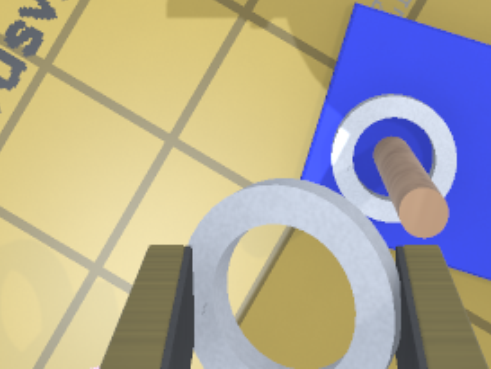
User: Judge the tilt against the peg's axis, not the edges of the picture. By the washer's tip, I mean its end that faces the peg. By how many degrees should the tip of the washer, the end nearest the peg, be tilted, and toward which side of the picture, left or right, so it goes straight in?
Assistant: 21° to the left
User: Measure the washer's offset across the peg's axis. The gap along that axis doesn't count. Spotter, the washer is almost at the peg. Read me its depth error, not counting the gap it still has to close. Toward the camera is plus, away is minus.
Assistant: +9.1 mm
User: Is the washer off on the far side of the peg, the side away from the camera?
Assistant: No
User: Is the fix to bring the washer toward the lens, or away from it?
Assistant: Away from the lens, 9.1 mm.
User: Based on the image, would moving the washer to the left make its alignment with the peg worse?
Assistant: Yes
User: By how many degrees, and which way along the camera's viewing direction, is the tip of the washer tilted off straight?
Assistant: 7° away from the camera
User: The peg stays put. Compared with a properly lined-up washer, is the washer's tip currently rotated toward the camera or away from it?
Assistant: The tip is rotated 7° away from the camera.
